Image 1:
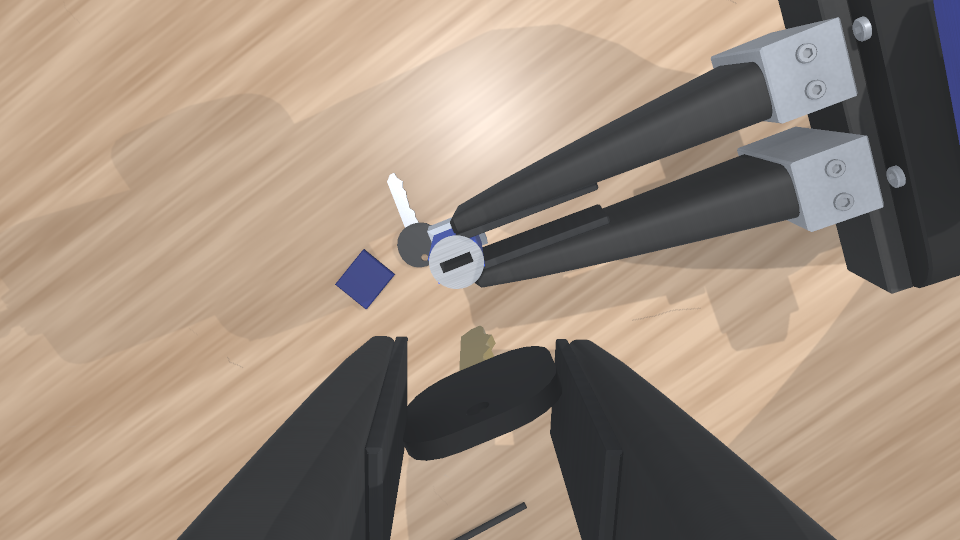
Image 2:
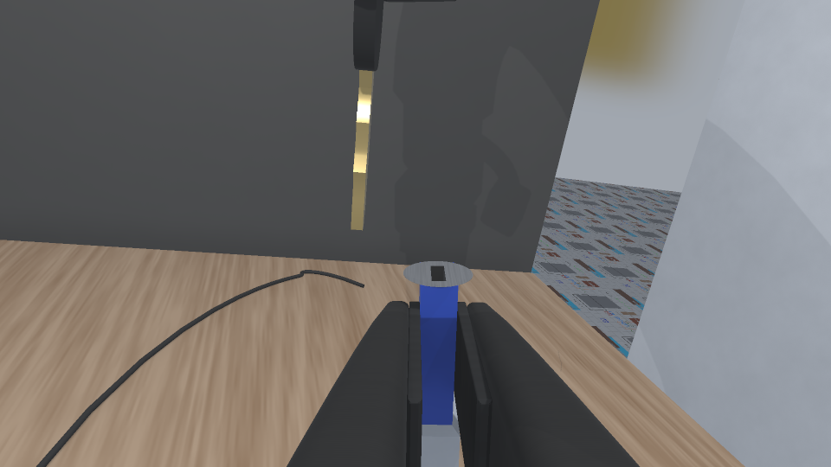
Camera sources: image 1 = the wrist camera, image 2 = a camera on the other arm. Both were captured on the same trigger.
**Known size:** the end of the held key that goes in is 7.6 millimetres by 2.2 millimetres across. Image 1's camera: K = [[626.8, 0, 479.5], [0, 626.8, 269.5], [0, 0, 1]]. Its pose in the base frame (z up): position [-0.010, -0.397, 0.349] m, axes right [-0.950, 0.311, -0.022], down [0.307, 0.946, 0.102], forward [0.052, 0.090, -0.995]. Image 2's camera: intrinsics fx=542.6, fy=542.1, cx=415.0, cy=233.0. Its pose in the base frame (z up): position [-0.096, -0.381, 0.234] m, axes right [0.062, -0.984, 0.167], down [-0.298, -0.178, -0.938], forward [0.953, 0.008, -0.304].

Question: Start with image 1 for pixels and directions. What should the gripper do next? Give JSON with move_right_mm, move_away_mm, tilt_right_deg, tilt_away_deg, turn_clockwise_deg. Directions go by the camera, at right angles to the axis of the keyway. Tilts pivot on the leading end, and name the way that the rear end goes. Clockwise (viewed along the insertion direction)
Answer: {"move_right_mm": -4.8, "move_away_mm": -15.0, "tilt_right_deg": 0, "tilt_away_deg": 4, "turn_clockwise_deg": 1}
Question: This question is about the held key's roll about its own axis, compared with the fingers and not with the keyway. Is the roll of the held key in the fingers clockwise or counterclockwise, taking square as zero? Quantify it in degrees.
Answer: counterclockwise, 24.8°
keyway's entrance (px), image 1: [456, 262]
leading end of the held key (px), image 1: [477, 331]
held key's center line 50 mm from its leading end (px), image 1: [481, 413]
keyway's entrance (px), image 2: [438, 273]
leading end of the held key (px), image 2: [357, 227]
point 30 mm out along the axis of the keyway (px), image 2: [442, 116]
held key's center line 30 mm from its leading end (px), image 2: [367, 64]
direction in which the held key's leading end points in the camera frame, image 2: [-0.09, 0.94, 0.32]
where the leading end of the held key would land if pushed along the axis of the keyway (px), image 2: [357, 270]
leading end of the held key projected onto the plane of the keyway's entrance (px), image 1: [476, 319]
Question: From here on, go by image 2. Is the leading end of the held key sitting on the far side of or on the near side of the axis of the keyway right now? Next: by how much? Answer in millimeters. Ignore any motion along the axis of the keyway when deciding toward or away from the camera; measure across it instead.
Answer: far side, 1.3 mm
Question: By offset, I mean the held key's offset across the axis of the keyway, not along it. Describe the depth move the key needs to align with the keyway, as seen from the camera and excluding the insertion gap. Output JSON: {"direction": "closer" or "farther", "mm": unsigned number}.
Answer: {"direction": "closer", "mm": 1.3}
